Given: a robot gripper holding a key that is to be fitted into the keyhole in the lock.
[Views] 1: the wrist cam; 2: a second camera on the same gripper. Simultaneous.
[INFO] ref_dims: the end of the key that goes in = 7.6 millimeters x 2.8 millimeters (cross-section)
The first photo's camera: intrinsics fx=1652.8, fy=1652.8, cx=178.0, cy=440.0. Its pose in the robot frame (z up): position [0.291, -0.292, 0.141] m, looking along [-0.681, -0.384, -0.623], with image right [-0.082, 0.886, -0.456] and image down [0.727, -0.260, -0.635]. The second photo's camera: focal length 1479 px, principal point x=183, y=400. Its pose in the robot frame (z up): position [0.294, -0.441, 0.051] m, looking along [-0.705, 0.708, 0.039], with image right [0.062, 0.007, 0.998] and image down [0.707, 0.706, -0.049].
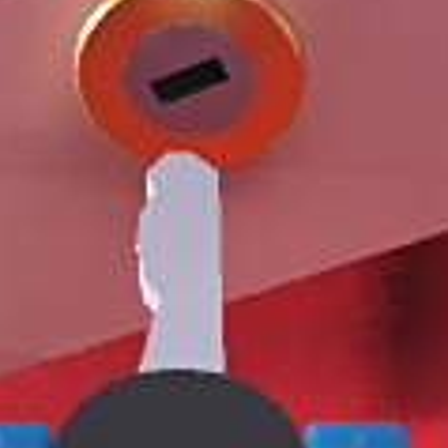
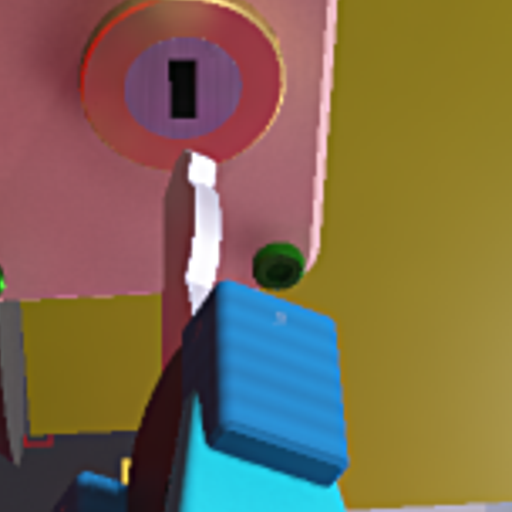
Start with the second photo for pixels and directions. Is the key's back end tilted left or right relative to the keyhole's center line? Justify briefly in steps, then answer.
Tip at x=191, y=160
20 mm back along its center line: x=191, y=291
If it were straight, that would be at x=204, y=281
The difference has a component of 13.7 px left
At about 10.12 px/mm, that's 13.7 / 10.12 = 1.4 mm
Its back end leans asin(1.4 / 20) = 4° that way, so its tip points right
Answer: left

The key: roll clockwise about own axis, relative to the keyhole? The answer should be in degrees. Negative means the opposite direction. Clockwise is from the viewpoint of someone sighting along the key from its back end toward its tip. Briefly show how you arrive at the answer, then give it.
Across its tip, its midline runs from x=179, y=156 to x=202, y=165
Matched to the keyhole, that would run from x=178, y=160 to x=203, y=160
So it's rolled about 27° clockwise
Answer: 27
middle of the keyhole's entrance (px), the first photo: x=189, y=81
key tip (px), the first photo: x=178, y=163
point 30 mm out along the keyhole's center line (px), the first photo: x=163, y=275
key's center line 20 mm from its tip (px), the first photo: x=178, y=308
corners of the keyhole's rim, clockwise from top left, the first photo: x=147, y=82, x=217, y=55, x=231, y=79, x=162, y=106
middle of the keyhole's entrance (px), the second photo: x=183, y=89
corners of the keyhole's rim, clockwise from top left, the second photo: x=168, y=59, x=196, y=58, x=196, y=117, x=169, y=119
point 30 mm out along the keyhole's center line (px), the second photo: x=201, y=257
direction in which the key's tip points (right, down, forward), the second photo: [0.00, -0.75, 0.66]
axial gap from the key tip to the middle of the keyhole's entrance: 13.7 mm
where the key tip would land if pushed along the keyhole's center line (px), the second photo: x=183, y=89
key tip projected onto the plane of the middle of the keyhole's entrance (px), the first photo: x=189, y=80

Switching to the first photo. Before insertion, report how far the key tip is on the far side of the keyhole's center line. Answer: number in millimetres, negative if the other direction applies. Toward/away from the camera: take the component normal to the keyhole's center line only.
0.0

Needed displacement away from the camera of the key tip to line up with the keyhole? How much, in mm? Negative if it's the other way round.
0.0

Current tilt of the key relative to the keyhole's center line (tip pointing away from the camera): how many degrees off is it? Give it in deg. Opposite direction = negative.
-1

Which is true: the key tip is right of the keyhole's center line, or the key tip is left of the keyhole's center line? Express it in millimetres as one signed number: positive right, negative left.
0.0
